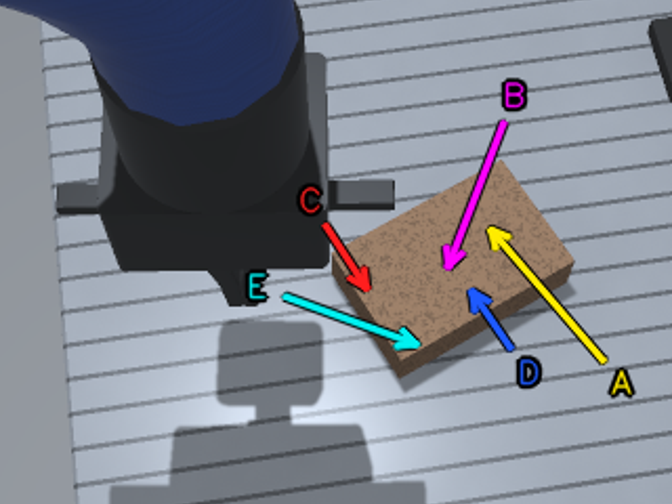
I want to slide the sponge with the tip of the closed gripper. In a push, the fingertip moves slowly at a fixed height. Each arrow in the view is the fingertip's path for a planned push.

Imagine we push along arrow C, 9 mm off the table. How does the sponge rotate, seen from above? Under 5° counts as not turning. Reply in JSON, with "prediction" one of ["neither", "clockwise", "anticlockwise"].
{"prediction": "anticlockwise"}
